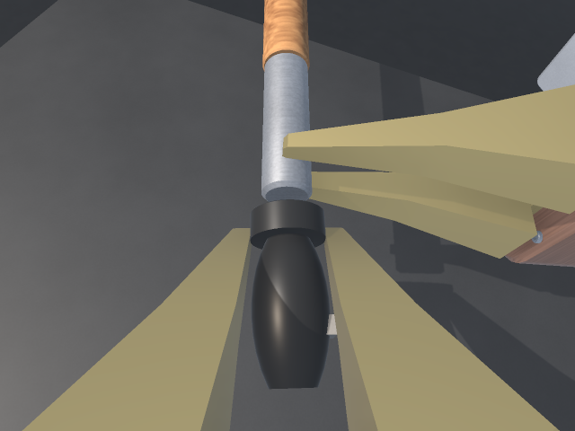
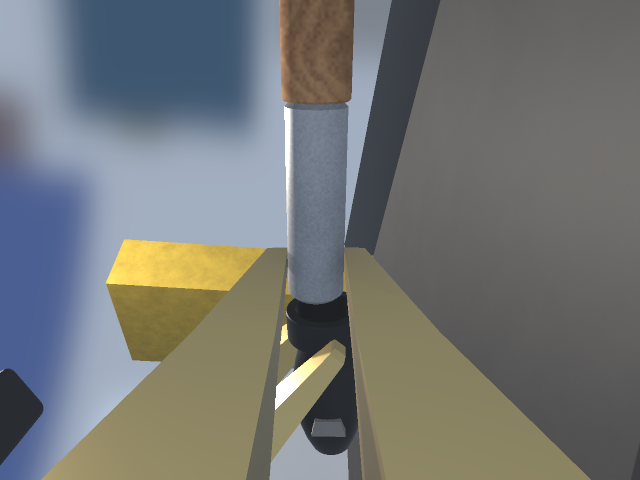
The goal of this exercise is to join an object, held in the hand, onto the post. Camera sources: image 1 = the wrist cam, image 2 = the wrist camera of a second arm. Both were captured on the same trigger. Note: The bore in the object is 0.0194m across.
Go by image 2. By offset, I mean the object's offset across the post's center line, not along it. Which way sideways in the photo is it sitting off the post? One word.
right
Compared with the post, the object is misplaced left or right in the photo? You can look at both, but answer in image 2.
Right
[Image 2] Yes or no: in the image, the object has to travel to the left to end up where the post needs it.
Yes
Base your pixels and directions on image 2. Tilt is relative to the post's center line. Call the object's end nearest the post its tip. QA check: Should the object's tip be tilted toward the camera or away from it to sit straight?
The tip should be tilted 1.8° toward the camera.
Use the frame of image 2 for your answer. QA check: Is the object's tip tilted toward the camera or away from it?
The tip is tilted 1.8° away from the camera.
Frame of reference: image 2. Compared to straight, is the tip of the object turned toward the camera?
No
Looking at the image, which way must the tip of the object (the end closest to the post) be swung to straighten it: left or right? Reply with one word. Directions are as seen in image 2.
right
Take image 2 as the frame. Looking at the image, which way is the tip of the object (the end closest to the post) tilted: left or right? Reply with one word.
left
